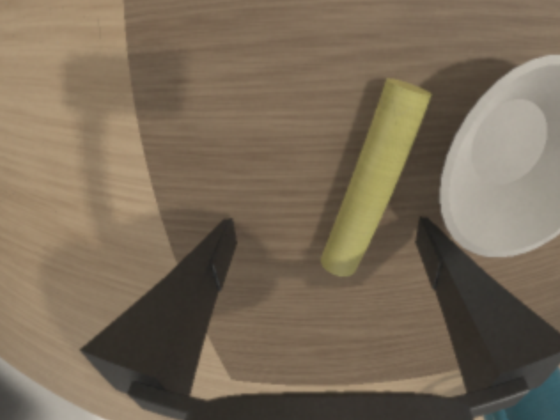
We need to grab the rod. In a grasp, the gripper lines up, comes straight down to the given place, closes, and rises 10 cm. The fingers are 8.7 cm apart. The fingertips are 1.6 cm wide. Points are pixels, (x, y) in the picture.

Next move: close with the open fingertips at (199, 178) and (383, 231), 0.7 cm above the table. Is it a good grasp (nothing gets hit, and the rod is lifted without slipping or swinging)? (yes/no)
yes
